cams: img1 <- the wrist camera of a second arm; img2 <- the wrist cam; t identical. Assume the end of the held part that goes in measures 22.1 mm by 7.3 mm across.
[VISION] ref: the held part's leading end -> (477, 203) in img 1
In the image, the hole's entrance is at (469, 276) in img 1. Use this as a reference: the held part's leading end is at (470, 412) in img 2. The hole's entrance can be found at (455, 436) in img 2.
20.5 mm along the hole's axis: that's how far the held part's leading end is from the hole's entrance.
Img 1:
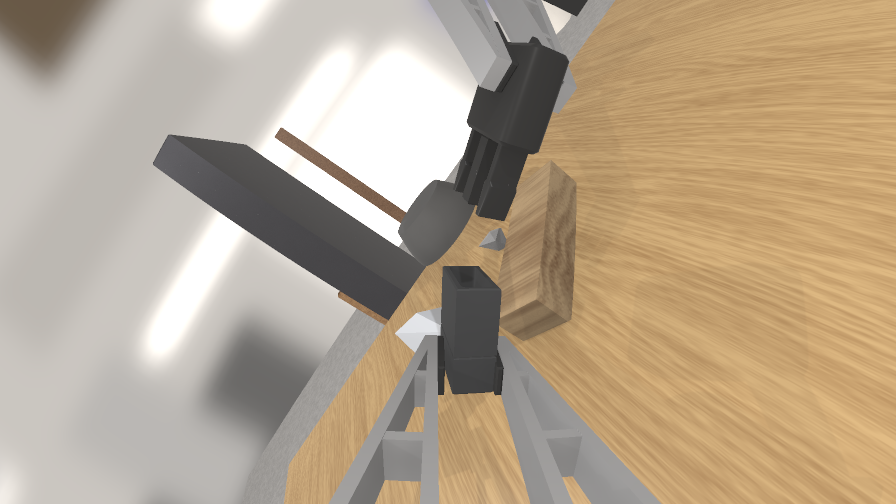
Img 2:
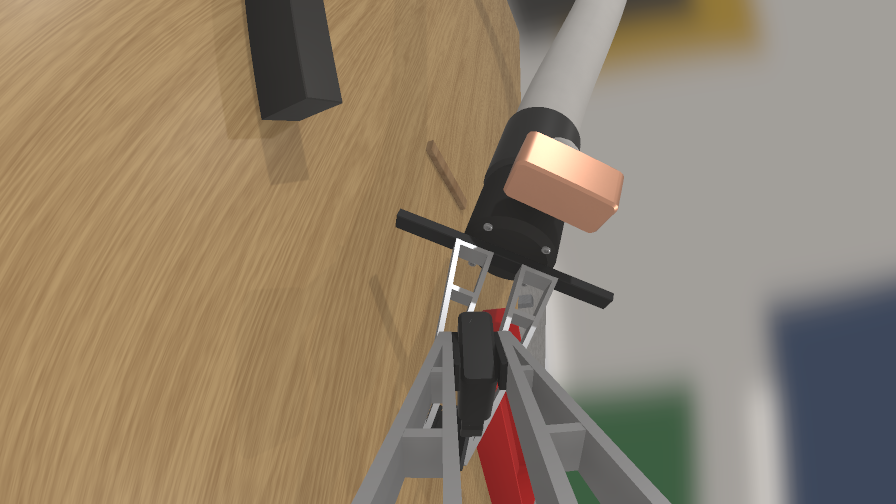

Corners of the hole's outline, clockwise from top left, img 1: (448, 266), (475, 266), (494, 287), (461, 287)
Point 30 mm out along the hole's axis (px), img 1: (473, 166)
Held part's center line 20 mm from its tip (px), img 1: (501, 129)
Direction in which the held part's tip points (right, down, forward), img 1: [-0.28, 0.88, 0.38]
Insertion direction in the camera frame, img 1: [-0.03, 0.98, 0.19]
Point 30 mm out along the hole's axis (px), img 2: (473, 423)
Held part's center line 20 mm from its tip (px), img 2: (473, 383)
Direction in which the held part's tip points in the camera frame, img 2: [-0.01, 0.77, 0.64]
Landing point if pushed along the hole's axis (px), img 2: (458, 422)
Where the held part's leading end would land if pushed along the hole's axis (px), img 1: (473, 281)
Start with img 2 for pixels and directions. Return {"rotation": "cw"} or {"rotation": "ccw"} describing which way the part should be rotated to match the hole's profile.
{"rotation": "cw"}
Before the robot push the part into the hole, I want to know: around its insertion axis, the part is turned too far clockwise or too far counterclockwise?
Too far counterclockwise
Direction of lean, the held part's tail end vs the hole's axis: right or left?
Left
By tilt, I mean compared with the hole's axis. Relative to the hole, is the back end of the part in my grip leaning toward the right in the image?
No
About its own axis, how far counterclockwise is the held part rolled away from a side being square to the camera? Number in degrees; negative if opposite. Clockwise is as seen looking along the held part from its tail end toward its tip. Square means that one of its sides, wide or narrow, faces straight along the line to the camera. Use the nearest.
8
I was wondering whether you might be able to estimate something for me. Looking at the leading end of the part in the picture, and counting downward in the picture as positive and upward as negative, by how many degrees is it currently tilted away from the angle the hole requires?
+16°
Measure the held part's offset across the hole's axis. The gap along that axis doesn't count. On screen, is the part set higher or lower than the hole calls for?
higher
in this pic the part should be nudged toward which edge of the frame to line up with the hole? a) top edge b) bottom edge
b
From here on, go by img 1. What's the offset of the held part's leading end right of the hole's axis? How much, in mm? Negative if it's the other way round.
1.2
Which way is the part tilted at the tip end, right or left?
Left
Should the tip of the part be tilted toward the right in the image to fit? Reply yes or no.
yes
